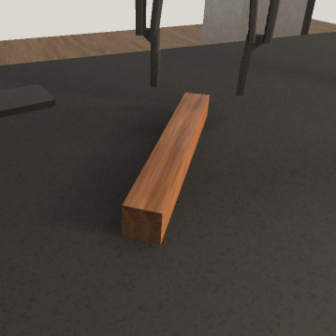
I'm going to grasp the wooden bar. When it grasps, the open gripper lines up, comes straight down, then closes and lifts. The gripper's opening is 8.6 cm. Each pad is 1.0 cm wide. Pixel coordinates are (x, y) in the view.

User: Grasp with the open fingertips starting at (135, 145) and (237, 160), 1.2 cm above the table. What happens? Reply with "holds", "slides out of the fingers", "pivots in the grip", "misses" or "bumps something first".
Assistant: holds
